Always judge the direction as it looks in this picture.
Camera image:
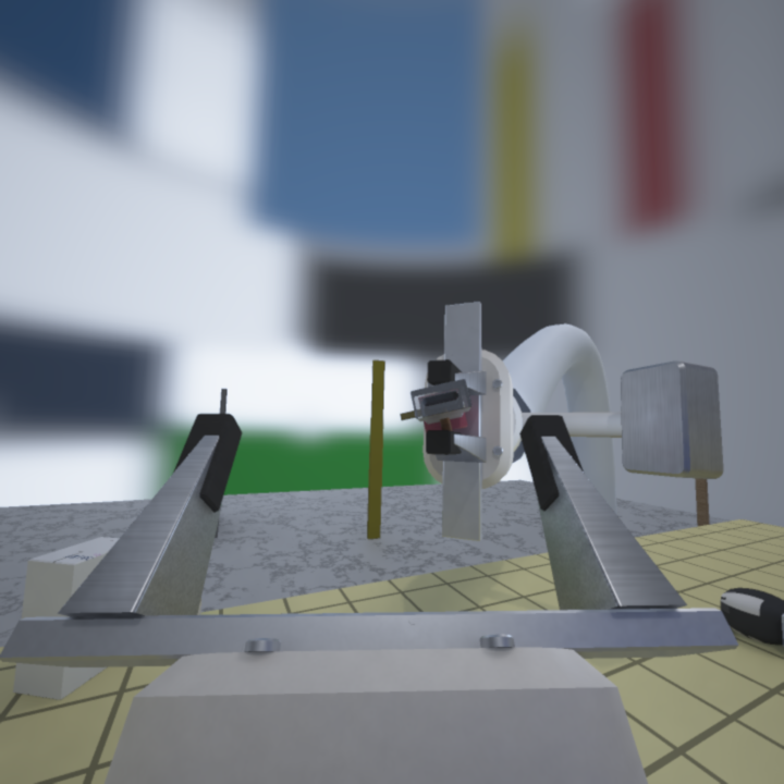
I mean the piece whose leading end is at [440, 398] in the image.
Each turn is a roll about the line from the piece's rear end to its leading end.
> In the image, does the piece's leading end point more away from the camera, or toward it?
Toward
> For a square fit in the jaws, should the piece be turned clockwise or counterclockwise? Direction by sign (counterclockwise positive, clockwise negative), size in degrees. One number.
-14
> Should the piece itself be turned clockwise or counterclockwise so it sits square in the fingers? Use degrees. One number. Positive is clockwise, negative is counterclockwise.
+14
